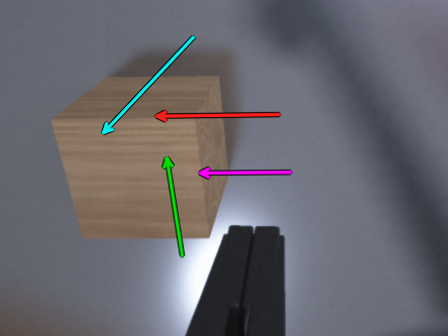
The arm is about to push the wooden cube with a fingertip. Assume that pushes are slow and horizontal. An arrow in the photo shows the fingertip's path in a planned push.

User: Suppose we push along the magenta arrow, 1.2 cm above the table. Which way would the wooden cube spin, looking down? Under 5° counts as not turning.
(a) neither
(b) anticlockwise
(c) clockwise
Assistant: c
